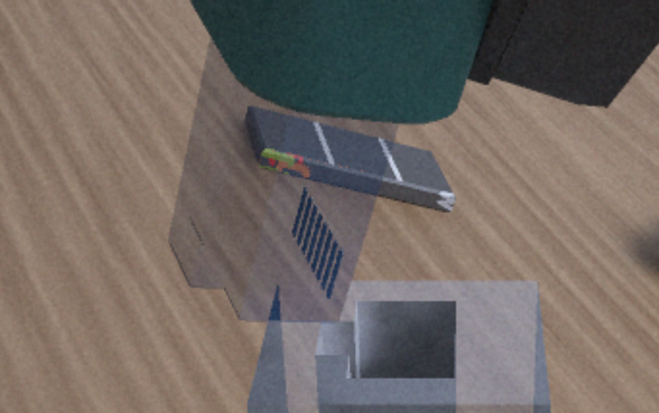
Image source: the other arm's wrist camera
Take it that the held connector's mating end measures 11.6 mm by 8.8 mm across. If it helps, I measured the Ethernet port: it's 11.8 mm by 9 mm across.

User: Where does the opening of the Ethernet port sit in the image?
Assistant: [403, 337]
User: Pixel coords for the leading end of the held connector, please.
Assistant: [260, 270]
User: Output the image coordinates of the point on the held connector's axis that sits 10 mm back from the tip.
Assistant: [297, 129]
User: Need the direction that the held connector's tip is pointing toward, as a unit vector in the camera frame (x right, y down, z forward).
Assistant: [-0.30, 0.71, 0.64]
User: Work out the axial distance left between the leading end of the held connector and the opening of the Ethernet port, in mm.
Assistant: 5
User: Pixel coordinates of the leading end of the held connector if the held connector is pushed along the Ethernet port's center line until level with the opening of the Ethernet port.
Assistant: [266, 338]
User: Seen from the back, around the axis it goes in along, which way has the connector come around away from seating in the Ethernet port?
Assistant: Counterclockwise
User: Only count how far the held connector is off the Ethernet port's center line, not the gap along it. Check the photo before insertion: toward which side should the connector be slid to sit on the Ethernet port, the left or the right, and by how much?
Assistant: The right, 9 mm
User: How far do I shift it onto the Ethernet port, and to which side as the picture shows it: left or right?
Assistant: 9 mm to the right
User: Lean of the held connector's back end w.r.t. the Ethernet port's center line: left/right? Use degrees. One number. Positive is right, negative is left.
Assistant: 17
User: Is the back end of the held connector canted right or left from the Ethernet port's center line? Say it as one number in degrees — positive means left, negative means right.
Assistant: -17
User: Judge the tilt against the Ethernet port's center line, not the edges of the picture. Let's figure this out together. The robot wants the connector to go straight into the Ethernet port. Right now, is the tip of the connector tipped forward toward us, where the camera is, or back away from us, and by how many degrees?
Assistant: Back away from us, 9 degrees.
